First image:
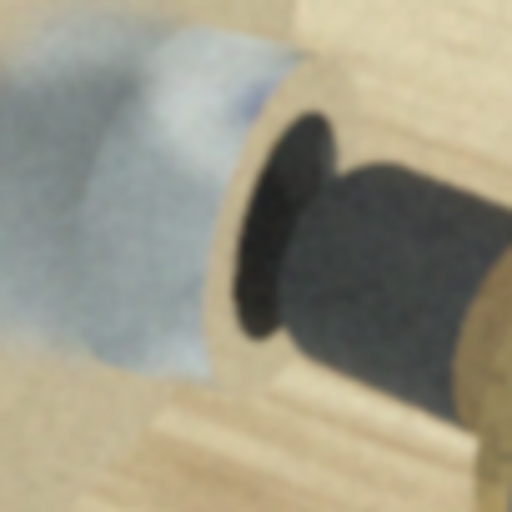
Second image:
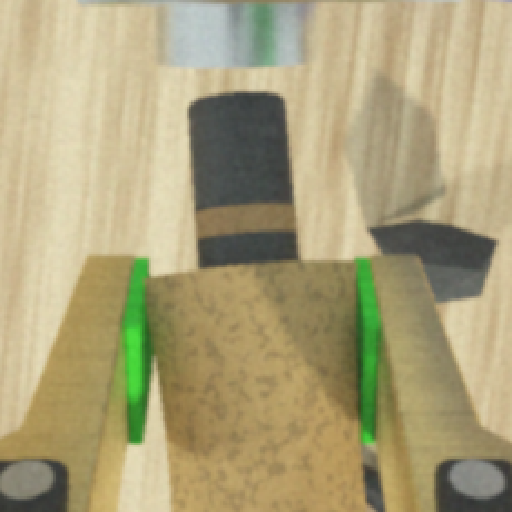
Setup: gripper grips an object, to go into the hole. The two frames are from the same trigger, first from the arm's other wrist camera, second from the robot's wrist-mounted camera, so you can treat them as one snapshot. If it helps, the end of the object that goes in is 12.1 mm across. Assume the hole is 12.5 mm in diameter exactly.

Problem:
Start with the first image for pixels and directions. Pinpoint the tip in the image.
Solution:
(351, 259)

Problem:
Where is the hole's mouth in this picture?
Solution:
(287, 225)

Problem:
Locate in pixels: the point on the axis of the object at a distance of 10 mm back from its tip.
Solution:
(483, 314)

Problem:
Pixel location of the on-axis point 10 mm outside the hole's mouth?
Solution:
(445, 263)

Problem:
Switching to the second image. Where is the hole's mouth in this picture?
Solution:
(235, 60)

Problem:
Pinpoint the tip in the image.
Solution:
(236, 101)

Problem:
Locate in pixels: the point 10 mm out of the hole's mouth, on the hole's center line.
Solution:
(237, 141)

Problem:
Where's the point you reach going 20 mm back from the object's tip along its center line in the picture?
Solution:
(249, 267)

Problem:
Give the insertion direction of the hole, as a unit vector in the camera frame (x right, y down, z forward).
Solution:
[-0.01, -1.00, -0.06]

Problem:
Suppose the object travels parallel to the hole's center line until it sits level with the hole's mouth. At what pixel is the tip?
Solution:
(235, 62)

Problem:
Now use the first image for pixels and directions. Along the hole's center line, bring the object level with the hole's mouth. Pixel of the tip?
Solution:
(273, 240)

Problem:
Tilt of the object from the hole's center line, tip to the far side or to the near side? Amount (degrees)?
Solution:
18° to the far side

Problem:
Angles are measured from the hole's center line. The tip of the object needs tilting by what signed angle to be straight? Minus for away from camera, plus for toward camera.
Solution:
+18°

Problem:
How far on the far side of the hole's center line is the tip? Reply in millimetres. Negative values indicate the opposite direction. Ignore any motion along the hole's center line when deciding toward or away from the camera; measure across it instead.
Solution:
-1

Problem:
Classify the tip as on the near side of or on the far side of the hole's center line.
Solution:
Near side

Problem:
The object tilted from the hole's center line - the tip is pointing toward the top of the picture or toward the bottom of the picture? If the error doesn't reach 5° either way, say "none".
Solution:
Up

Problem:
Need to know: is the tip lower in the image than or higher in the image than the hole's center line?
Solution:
Lower

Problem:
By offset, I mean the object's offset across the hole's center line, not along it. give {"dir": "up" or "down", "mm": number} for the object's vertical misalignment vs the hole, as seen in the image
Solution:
{"dir": "down", "mm": 1}
